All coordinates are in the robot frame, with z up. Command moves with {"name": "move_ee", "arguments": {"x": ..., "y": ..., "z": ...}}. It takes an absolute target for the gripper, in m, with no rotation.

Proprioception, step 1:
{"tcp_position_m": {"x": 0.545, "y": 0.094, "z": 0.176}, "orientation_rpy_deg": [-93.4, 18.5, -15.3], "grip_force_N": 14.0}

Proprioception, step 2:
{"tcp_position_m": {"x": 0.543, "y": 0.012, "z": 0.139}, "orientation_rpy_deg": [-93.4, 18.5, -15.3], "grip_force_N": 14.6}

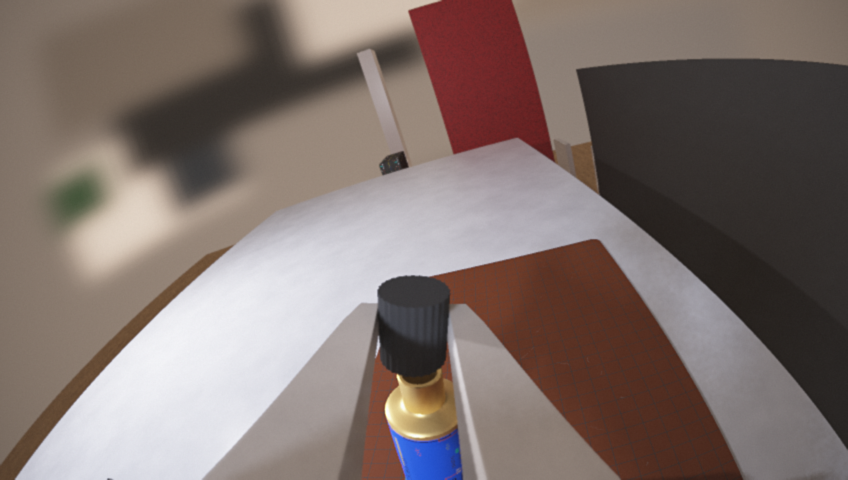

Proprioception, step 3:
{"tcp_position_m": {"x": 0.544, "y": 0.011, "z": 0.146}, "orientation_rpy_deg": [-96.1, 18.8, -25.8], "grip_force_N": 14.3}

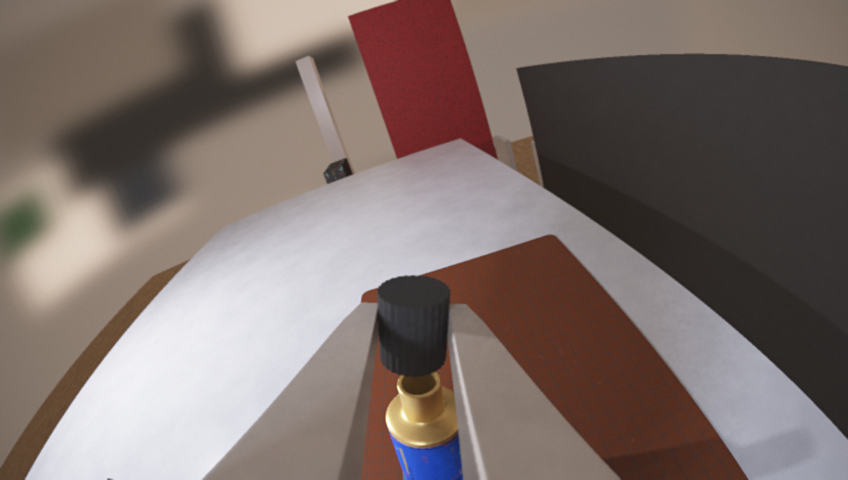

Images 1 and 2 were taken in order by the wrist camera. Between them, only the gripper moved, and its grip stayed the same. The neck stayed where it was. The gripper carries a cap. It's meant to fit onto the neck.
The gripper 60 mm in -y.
{"name": "move_ee", "arguments": {"x": 0.544, "y": -0.049, "z": 0.146}}
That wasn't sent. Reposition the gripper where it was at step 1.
{"name": "move_ee", "arguments": {"x": 0.545, "y": 0.094, "z": 0.176}}
